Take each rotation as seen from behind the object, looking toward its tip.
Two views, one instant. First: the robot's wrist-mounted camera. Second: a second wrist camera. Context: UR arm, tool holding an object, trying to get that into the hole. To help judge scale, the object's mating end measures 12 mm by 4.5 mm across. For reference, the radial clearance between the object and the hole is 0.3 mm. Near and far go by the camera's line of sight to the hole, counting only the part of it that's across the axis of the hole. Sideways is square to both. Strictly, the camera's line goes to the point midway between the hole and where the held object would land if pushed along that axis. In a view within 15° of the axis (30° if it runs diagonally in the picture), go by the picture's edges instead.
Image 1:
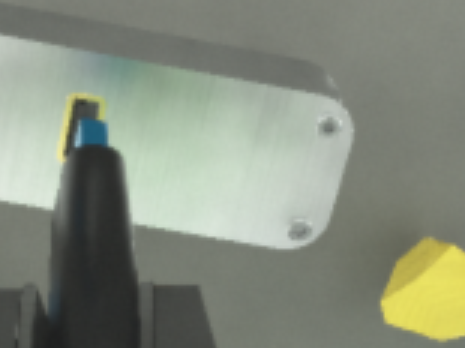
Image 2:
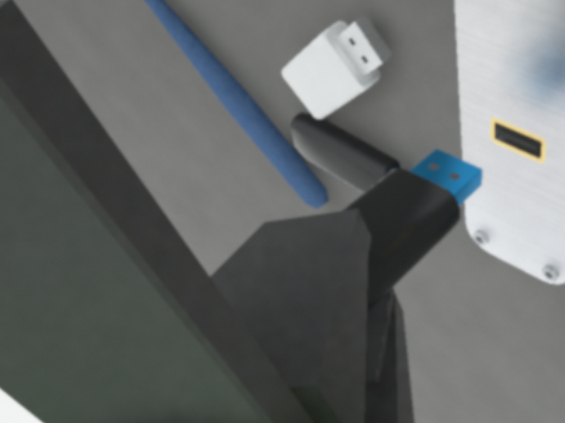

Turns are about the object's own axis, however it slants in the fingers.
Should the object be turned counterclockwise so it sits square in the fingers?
yes

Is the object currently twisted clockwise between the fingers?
yes
